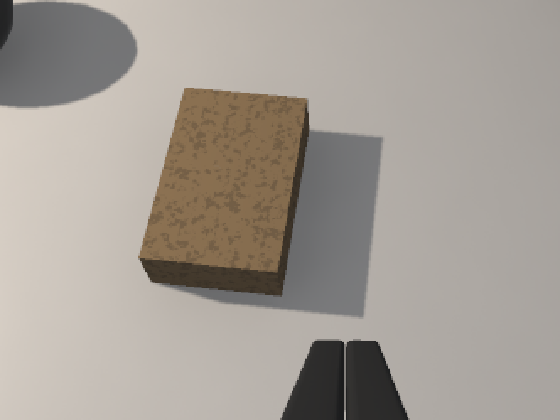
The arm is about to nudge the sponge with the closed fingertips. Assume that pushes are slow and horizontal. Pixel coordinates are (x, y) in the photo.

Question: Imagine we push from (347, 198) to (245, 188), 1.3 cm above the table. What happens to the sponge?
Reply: It slides along with almost no turn.
